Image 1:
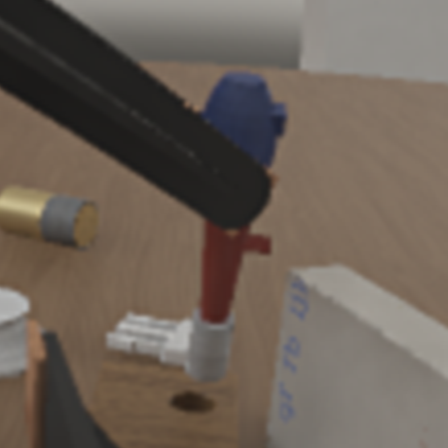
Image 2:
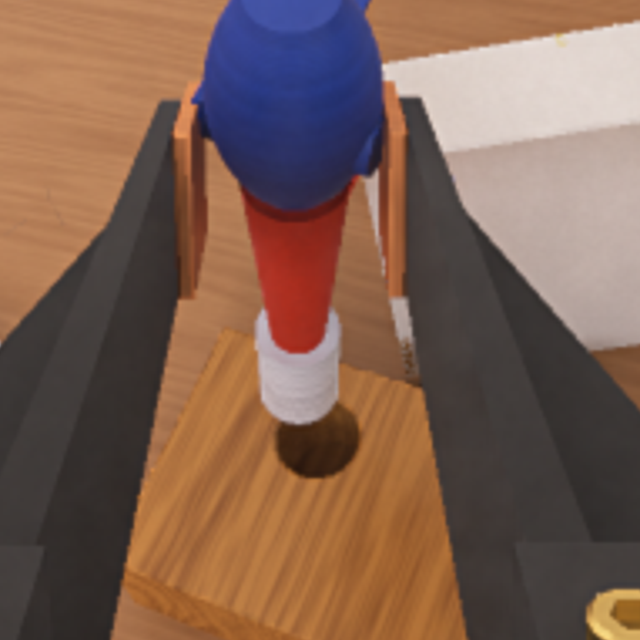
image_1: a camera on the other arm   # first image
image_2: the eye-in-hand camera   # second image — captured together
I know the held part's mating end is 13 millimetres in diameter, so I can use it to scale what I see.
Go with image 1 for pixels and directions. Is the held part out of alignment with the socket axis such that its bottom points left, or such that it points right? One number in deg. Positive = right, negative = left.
-3

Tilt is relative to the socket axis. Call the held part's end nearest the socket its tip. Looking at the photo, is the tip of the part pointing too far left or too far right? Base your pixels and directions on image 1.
It's pointing too far left.

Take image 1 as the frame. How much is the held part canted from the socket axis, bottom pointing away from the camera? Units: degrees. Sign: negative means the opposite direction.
9

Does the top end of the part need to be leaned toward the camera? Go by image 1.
No

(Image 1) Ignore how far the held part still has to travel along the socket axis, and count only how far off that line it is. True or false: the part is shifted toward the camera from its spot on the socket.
False
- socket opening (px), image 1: (192, 402)
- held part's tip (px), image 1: (205, 371)
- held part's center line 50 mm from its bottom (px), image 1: (226, 224)
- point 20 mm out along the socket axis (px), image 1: (198, 342)
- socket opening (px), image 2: (317, 436)
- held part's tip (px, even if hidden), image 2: (299, 388)
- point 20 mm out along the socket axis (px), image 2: (297, 378)
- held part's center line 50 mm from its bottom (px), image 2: (295, 215)
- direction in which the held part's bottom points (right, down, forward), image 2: [0.02, 0.65, 0.76]
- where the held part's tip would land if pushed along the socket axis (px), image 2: (308, 415)
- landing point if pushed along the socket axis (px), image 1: (202, 398)
